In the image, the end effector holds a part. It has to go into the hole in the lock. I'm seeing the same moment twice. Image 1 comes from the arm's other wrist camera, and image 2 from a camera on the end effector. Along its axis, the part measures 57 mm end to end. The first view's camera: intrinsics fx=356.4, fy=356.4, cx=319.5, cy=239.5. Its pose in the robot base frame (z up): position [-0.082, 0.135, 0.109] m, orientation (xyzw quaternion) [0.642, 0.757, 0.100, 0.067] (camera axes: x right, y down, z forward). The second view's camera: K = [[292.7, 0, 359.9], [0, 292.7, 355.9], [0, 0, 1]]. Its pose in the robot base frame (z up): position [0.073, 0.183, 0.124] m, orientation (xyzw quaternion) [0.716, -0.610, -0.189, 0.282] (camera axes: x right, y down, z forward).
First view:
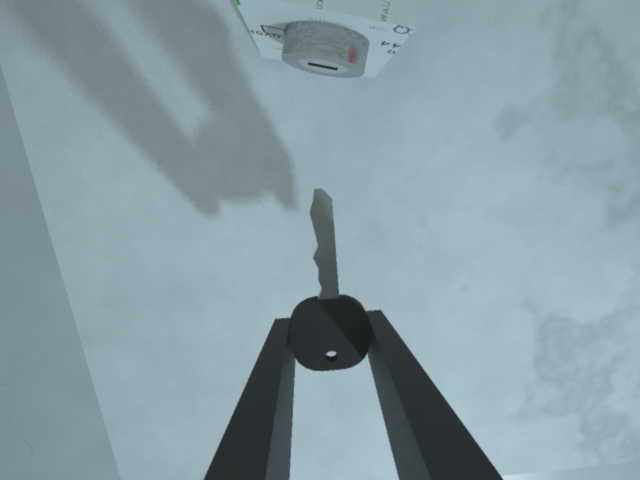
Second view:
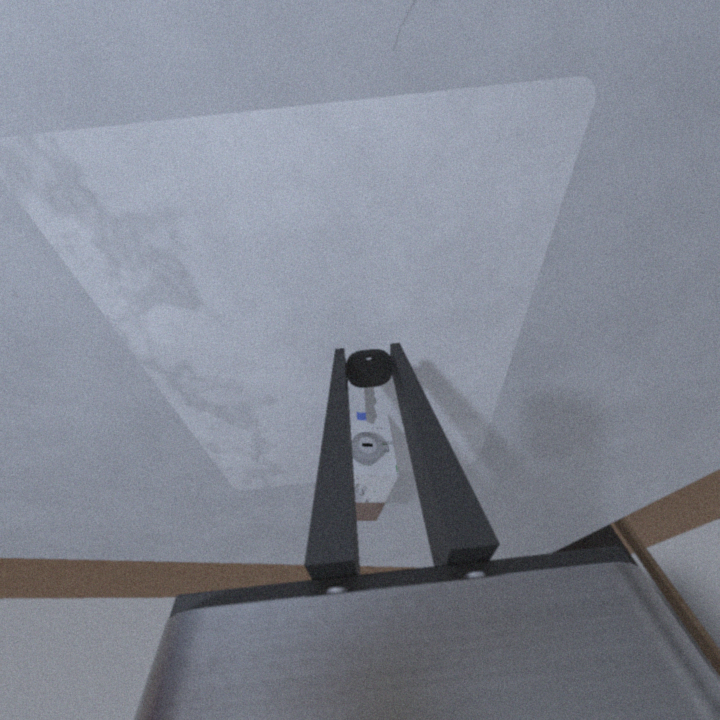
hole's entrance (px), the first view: (323, 66)
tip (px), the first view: (317, 188)
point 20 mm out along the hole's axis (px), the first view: (311, 141)
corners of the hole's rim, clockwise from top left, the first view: (308, 62), (338, 67), (337, 70), (308, 64)
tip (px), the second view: (372, 422)
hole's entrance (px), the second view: (367, 445)
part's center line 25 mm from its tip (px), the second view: (370, 395)
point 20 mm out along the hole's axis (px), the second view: (373, 427)
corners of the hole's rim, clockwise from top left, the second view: (361, 442), (372, 443), (373, 447), (362, 446)
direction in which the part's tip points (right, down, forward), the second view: [0.06, 0.78, 0.63]
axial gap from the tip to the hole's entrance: 32.6 mm
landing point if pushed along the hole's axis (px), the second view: (362, 451)
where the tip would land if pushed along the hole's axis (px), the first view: (338, 64)
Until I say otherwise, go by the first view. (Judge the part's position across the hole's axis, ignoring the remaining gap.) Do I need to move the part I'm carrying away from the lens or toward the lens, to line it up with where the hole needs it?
I need to move it away from the lens.
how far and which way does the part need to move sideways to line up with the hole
4.0 mm left
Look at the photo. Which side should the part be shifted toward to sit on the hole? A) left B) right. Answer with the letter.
A
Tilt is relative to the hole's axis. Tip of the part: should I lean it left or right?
Right.
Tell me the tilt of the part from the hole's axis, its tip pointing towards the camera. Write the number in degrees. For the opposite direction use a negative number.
1
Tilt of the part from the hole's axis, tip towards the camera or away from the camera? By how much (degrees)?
1° towards
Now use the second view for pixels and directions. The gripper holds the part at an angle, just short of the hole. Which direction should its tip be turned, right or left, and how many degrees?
Left, 14 degrees
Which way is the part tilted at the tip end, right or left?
Right
